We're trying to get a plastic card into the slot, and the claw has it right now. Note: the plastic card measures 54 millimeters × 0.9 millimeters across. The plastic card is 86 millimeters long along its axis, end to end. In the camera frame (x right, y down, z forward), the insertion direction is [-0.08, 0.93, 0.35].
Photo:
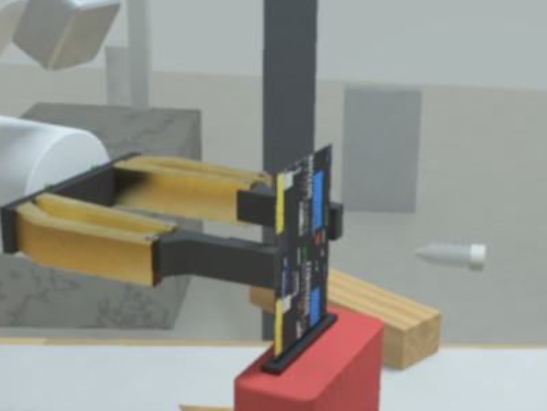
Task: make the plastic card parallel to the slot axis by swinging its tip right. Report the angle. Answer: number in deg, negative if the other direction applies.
0
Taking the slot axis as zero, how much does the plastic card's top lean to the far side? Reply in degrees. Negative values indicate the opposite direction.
0
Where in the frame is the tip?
(301, 334)
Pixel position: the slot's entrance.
(301, 337)
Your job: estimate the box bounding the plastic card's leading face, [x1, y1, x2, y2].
[275, 312, 325, 358]
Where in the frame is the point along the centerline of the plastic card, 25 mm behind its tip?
(302, 285)
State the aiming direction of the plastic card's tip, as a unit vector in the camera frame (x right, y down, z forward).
[-0.08, 0.93, 0.35]
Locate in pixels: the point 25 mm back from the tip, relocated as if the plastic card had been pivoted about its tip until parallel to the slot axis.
(302, 285)
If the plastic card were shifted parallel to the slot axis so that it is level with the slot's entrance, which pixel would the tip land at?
(301, 337)
